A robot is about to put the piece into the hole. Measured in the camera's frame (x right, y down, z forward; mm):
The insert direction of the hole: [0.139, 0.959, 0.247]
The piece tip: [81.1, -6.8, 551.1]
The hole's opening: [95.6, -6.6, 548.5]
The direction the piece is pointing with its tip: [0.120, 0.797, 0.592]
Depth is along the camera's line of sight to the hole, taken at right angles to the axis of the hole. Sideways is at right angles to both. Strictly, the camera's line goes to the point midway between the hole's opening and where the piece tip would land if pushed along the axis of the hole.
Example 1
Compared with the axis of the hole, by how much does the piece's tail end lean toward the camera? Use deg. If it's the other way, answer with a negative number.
+22
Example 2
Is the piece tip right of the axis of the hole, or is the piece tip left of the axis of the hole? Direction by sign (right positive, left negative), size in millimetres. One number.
-14.6
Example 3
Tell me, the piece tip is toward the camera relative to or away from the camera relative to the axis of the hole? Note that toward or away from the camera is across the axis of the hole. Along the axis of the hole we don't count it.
Away
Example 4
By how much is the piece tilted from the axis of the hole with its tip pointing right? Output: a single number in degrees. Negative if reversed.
-3
